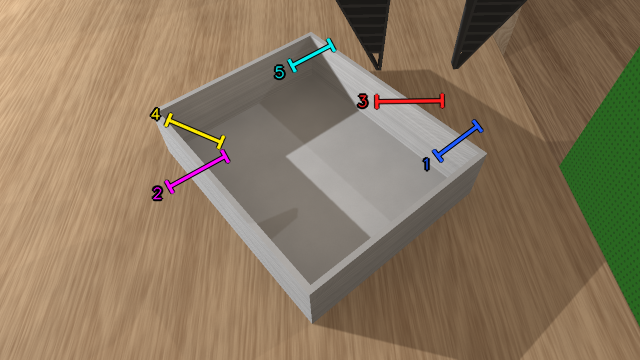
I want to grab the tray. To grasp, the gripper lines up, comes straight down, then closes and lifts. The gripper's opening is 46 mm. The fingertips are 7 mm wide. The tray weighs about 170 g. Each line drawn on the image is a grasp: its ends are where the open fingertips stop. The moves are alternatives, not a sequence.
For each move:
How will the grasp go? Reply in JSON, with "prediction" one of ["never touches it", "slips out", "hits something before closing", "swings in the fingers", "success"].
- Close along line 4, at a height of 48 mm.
{"prediction": "never touches it"}
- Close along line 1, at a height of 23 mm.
{"prediction": "success"}
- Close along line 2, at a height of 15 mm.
{"prediction": "success"}
